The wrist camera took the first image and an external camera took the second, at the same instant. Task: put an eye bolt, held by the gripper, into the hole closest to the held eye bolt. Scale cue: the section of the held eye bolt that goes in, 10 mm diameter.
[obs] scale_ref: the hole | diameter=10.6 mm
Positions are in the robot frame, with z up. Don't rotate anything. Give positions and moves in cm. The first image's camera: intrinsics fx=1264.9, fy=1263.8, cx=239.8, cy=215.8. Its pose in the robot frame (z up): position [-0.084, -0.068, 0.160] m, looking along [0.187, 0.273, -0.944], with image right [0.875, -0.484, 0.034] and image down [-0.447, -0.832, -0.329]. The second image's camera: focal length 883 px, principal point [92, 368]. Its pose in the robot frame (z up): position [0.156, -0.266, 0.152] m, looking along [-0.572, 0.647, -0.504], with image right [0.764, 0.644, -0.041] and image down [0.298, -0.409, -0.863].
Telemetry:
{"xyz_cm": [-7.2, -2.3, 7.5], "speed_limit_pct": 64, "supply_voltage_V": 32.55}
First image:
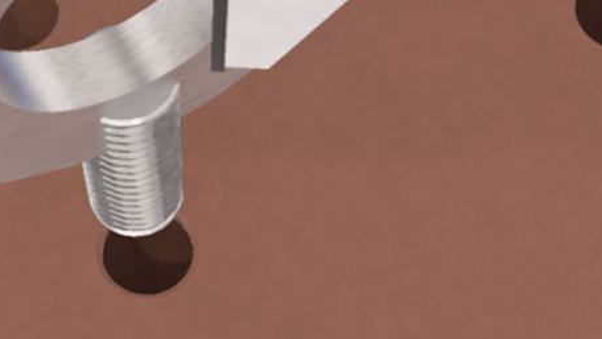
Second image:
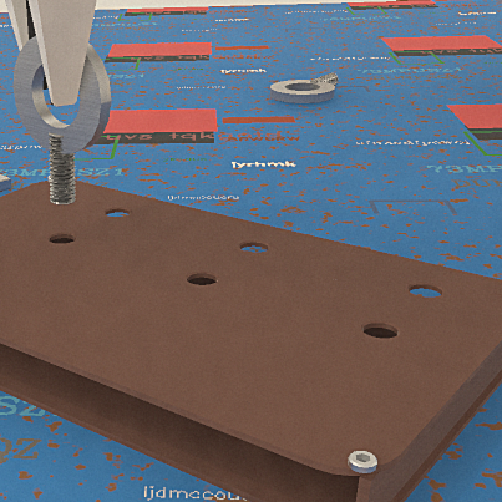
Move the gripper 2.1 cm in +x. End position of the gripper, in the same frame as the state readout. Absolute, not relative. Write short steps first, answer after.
Now at [-7.2, -2.3, 7.5]
Move by [2.1, 0.0, 0.0]
x: -7.2 + 2.1 = -5.1
y: -2.3 + 0.0 = -2.3
z: 7.5 + 0.0 = 7.5
So: [-5.1, -2.3, 7.5]
